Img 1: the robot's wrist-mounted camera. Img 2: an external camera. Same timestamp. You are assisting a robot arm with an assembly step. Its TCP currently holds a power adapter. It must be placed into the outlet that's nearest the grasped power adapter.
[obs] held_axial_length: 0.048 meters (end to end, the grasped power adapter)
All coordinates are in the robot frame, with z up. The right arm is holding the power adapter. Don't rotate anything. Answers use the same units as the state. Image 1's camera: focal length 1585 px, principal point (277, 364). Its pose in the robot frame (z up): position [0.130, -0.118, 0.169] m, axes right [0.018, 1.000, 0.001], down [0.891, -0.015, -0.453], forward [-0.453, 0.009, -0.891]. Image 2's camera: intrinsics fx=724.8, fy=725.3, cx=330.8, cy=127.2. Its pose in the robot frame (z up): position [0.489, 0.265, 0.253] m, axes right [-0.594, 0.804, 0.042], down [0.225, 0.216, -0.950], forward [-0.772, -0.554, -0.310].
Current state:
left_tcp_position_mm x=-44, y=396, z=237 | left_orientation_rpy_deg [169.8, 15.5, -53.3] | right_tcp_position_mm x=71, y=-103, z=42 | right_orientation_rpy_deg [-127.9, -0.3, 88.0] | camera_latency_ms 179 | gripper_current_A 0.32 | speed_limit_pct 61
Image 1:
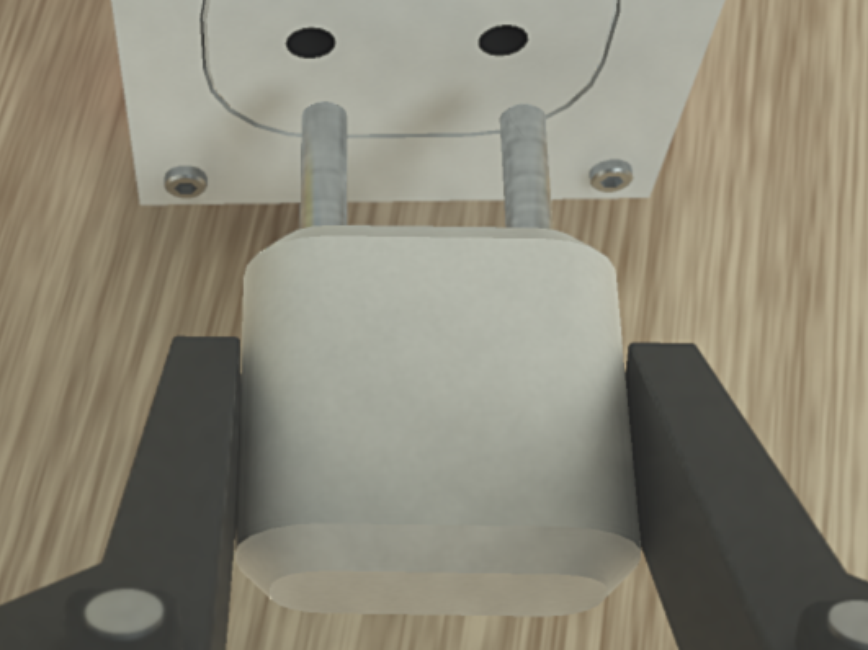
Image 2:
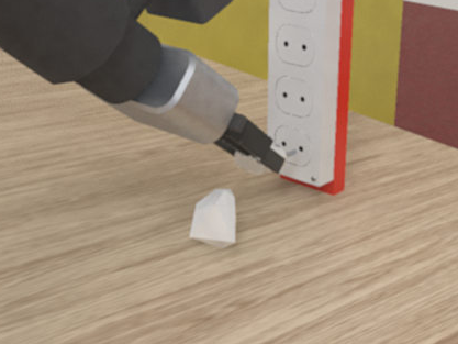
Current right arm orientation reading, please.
[-127.9, -0.3, 88.0]
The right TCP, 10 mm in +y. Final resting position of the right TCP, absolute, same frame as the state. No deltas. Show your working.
Now at x=71, y=-103, z=42
Move by x=0, y=10, z=0
x: 71 + 0 = 71
y: -103 + 10 = -93
z: 42 + 0 = 42
Final answer: x=71, y=-93, z=42
